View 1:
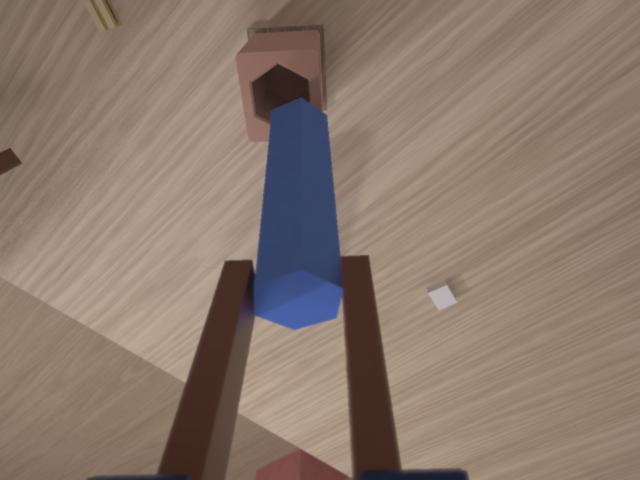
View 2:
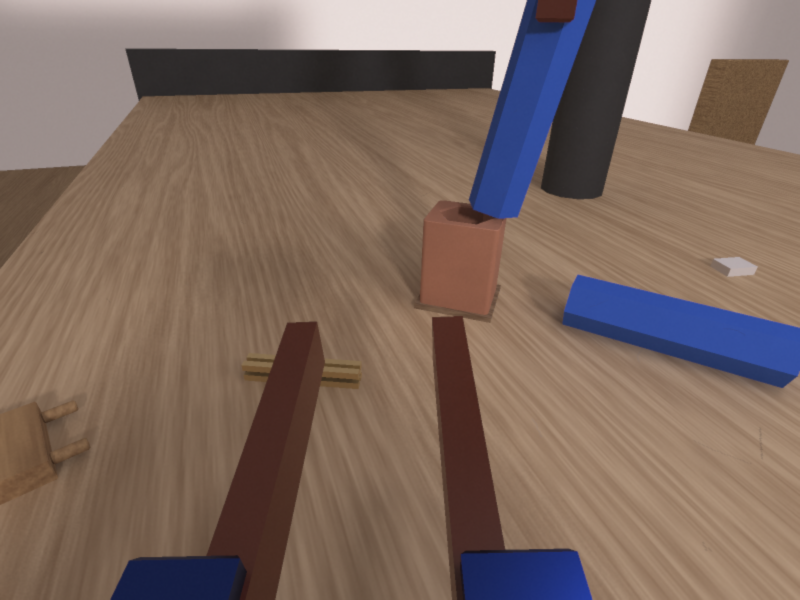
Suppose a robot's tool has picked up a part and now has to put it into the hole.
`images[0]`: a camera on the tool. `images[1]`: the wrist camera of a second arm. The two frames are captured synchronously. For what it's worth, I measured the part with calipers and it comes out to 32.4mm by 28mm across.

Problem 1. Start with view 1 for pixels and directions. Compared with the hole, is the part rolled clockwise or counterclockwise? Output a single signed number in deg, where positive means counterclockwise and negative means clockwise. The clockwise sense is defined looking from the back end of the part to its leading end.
-9
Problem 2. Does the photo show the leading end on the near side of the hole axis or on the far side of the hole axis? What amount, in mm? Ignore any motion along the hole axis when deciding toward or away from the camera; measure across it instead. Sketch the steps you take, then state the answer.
View 1: leading end at (298, 127), hole at (281, 98)
View 2: leading end at (492, 208), hole at (467, 213)
Let g be the gap along the axis, d the offset away from view 1's camera, and s the offset to the right in view 1
s ≈ 11.4 mm
In view 1 it looks 10.7 mm out along the axis: 0.29 g + 0.95 d - 0.09 s = 10.7
In view 2 it looks 4.5 mm out along the axis: 0.94 g - 0.15 d + 0.3 s = 4.5
Solving: g = 3.0 mm, d = 11.4 mm
=> Far side, 11.4 mm
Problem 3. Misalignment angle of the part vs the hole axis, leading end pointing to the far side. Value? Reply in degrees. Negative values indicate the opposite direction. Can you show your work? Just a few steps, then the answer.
Leading end at (298, 127)
50 mm back along its center line: (298, 186)
If it were straight, that would be at (292, 168)
The difference has a component of 17.1 px to the far side
At about 2.13 px/mm, that's 17.1 / 2.13 = 8.0 mm
Its back end leans asin(8.0 / 50) = 9° that way, so its leading end points to the near side
=> -9
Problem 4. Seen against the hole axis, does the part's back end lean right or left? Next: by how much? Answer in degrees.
Right, 5°
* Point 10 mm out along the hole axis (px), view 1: (279, 104)
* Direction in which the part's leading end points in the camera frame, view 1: [-0.03, -0.70, 0.71]
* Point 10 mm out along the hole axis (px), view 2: (468, 198)
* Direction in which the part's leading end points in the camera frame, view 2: [-0.19, 0.83, 0.53]
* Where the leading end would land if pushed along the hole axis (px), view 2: (492, 212)
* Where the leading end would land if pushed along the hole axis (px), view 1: (298, 125)
